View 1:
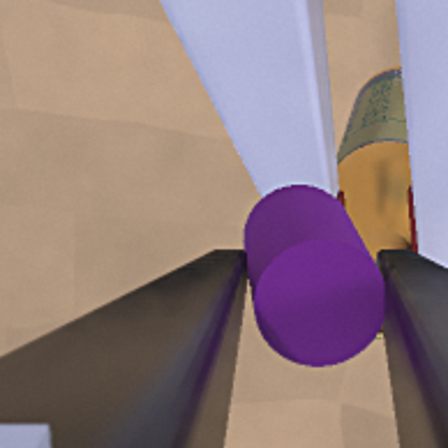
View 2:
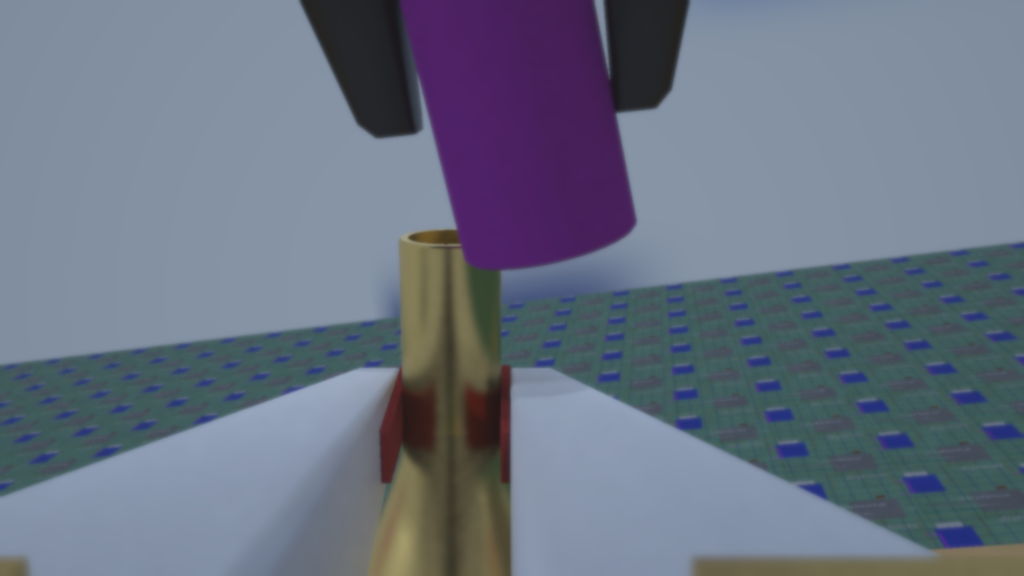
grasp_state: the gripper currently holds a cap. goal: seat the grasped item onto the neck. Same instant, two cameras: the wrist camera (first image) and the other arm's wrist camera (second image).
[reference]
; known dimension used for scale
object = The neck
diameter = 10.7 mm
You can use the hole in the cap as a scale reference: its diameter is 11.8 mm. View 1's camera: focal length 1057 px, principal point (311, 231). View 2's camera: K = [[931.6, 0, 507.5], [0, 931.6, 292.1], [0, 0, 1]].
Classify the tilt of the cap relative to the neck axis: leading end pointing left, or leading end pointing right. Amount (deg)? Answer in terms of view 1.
11° left
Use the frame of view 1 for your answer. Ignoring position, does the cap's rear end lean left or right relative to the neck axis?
Right
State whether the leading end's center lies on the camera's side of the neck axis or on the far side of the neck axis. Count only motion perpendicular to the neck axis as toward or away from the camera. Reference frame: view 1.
Camera's side
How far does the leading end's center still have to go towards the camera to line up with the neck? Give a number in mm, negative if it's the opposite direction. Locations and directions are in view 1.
-9
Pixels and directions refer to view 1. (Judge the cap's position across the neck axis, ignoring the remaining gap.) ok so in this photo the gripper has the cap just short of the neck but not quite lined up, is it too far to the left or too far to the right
too far to the left
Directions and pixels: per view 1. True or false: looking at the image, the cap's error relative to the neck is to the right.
False
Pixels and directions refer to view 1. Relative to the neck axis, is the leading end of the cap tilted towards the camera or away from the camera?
Away
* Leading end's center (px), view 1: (297, 237)
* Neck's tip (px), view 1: (374, 307)
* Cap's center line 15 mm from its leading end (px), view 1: (308, 268)
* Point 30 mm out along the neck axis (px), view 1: (360, 406)
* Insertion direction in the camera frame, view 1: [0.11, -0.34, 0.93]
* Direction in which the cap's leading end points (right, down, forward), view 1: [-0.11, -0.26, 0.96]
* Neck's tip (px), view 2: (449, 236)
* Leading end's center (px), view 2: (550, 241)
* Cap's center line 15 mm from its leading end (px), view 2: (513, 76)
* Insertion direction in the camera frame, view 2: [0.00, 0.97, 0.24]
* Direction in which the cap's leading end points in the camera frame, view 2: [0.22, 0.93, 0.28]
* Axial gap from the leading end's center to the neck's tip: 2 mm
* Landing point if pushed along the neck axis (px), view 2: (550, 261)
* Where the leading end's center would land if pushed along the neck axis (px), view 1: (299, 233)
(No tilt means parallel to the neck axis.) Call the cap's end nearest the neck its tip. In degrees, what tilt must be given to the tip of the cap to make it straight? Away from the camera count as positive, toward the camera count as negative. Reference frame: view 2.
-3°
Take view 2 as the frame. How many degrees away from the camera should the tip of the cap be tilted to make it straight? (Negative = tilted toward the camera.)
-3°
